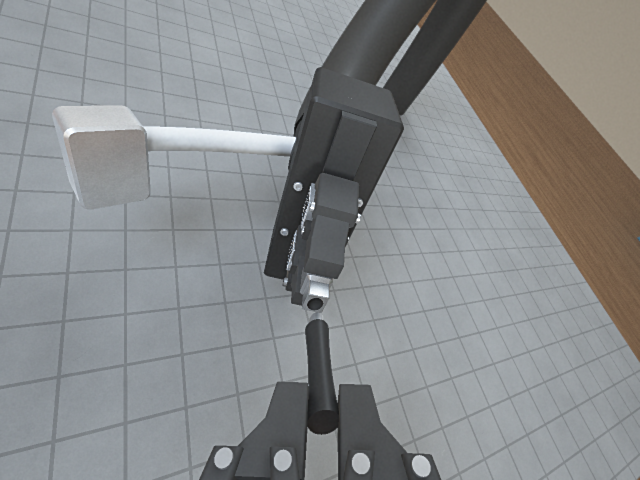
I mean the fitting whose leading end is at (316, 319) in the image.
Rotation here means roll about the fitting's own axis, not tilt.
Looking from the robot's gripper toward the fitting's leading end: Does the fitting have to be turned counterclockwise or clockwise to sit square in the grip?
Counterclockwise

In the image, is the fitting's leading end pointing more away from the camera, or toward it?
Away

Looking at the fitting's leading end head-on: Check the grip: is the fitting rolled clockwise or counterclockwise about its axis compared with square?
Counterclockwise

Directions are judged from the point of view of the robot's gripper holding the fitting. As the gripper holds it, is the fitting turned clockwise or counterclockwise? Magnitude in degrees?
Clockwise, 15 degrees
